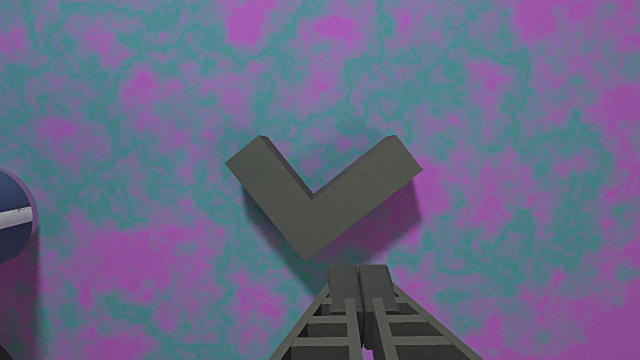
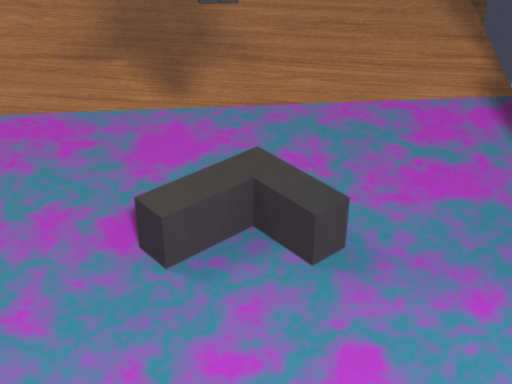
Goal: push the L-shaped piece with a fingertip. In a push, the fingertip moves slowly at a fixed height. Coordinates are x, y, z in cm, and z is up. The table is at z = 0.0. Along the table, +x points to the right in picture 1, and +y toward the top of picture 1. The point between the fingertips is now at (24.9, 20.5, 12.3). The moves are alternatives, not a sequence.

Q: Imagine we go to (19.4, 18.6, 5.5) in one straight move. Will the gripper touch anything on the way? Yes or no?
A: No

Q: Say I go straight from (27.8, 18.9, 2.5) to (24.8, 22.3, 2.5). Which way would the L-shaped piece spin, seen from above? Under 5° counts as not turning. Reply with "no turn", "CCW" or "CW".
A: CCW

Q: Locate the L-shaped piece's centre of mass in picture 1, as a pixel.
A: (320, 189)

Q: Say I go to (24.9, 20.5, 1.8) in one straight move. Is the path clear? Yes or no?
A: No

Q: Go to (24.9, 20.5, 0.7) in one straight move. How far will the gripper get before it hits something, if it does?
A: About 9.1 cm
